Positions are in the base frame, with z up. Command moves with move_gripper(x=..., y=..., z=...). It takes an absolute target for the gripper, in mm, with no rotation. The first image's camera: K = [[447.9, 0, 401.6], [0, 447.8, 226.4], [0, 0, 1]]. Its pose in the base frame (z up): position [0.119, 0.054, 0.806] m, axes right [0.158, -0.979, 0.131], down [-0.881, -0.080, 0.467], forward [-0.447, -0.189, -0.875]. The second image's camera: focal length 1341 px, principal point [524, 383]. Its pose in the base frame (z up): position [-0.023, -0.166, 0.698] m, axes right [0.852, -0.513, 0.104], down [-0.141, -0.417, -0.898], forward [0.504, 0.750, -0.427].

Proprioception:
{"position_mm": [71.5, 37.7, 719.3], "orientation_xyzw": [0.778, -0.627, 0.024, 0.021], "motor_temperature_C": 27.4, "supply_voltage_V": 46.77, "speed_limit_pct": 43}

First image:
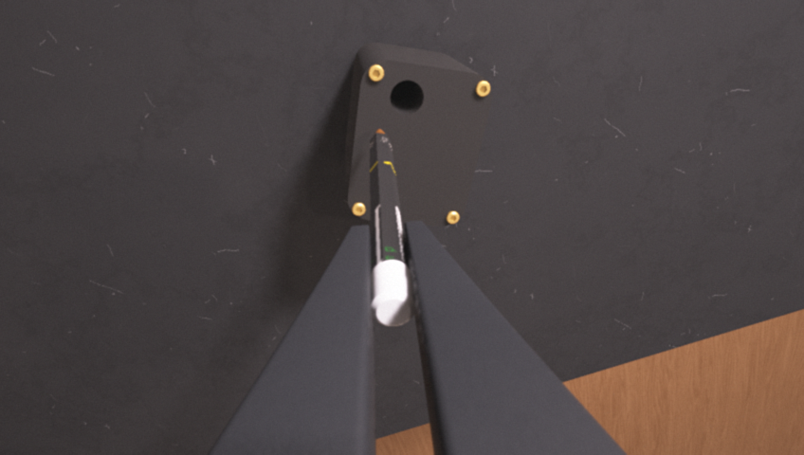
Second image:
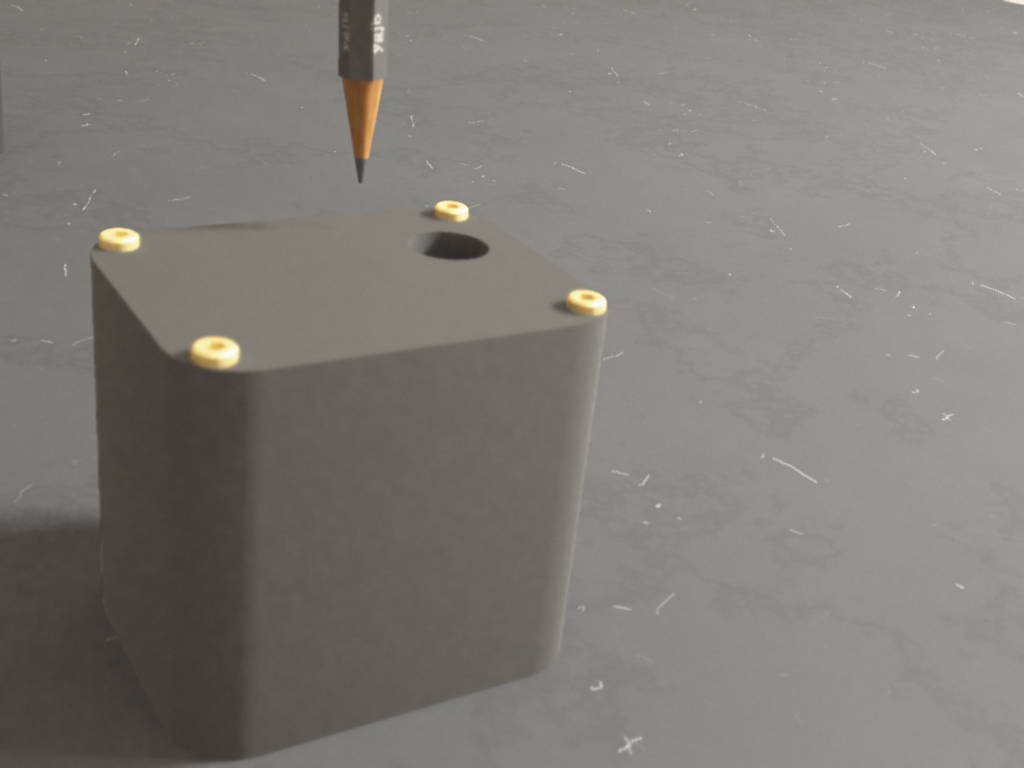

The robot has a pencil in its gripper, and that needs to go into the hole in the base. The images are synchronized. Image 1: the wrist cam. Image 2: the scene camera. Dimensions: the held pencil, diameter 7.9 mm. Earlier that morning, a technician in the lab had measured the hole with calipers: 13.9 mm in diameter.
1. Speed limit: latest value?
43%
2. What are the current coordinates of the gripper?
[71.5, 37.7, 719.3]
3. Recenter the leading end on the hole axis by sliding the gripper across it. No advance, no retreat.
move_gripper(x=83.5, y=27.1, z=719.3)
